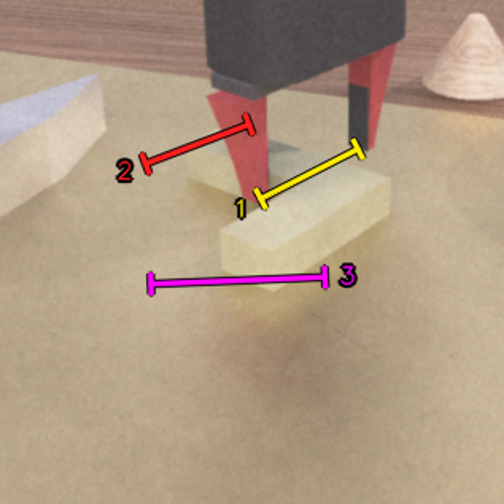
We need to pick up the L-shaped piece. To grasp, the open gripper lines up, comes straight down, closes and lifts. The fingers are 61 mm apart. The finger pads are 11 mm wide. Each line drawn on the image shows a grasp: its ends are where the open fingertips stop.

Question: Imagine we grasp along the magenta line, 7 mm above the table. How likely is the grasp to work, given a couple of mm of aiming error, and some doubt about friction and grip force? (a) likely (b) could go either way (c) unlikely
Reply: c
